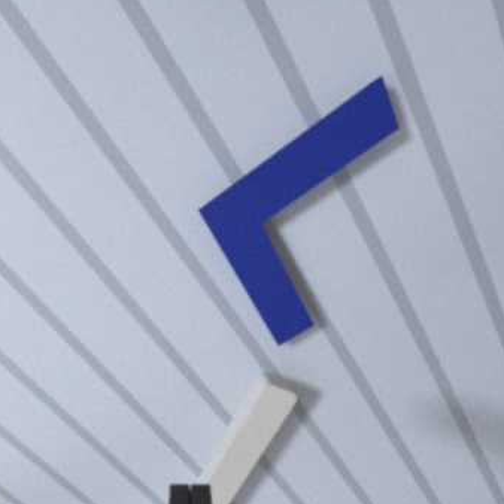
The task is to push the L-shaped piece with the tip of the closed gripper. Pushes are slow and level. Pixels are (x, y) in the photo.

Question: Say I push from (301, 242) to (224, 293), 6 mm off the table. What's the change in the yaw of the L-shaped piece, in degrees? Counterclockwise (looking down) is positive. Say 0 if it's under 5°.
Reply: -25
